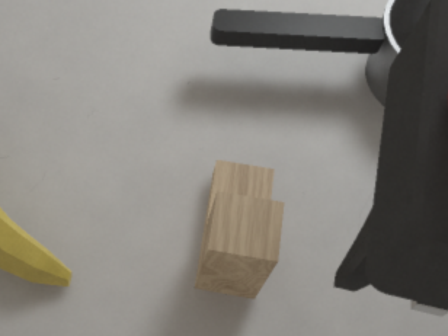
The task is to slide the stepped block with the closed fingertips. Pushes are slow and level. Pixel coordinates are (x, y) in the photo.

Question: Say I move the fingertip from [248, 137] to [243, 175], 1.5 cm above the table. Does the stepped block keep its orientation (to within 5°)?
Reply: Yes
